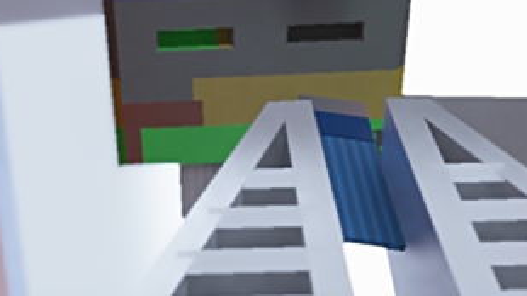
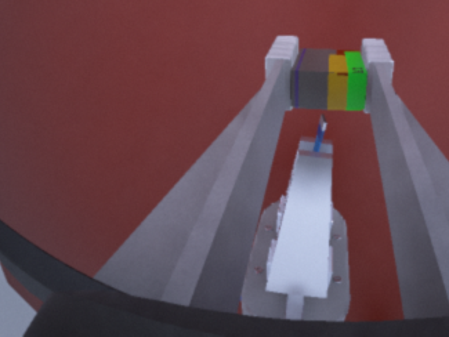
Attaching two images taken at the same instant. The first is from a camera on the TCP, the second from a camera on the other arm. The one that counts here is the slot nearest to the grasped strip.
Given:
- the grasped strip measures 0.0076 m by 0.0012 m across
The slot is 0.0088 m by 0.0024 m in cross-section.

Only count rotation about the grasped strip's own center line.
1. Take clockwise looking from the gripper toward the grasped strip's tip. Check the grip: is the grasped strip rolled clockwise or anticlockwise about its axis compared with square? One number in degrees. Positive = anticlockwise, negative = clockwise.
-11
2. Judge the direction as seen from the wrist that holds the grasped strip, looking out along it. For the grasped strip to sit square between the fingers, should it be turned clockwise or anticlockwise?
anticlockwise
